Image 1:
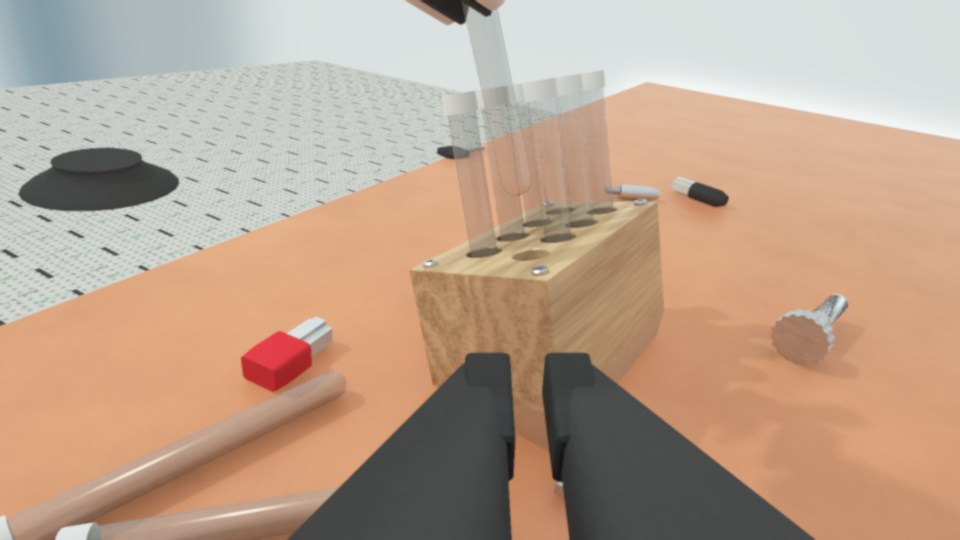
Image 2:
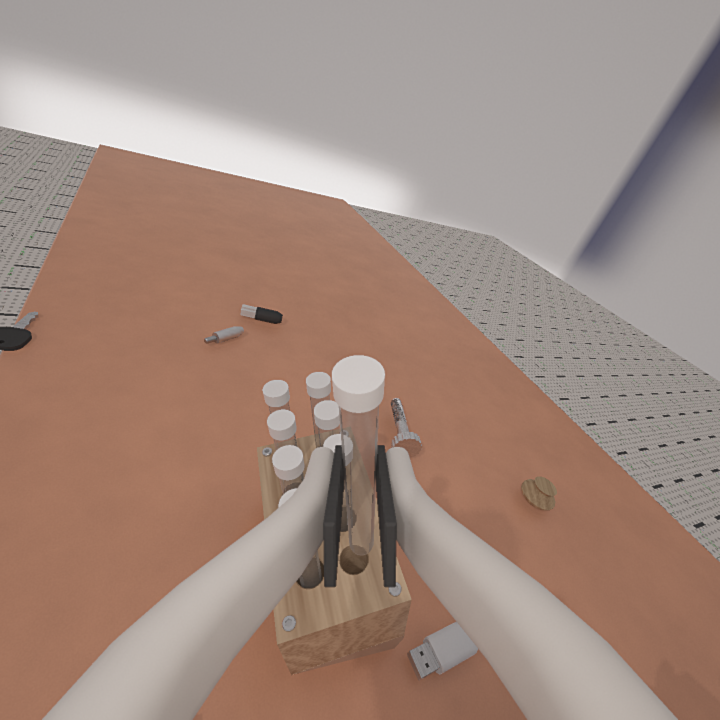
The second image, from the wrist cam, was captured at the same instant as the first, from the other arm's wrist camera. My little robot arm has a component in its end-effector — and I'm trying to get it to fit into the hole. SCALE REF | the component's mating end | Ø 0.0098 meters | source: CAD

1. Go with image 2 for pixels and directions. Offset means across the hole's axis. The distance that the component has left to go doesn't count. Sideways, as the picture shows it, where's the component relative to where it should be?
Too far right
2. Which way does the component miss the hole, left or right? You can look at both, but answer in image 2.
right
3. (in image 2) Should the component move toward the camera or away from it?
away
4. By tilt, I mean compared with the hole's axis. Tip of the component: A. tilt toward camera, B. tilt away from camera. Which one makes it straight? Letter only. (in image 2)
A
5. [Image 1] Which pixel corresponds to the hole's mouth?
(530, 254)
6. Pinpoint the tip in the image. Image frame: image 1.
(519, 194)
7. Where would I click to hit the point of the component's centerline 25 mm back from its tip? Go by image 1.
(503, 117)
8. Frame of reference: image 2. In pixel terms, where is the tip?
(361, 546)
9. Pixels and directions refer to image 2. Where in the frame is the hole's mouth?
(353, 558)
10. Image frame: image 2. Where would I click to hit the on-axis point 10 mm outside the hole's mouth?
(353, 548)
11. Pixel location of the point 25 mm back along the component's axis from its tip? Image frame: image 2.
(361, 520)
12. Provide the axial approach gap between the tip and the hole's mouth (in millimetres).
22.3
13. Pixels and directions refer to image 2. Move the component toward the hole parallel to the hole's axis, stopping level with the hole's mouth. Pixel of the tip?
(361, 569)
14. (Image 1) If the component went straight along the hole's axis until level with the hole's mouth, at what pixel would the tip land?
(528, 259)
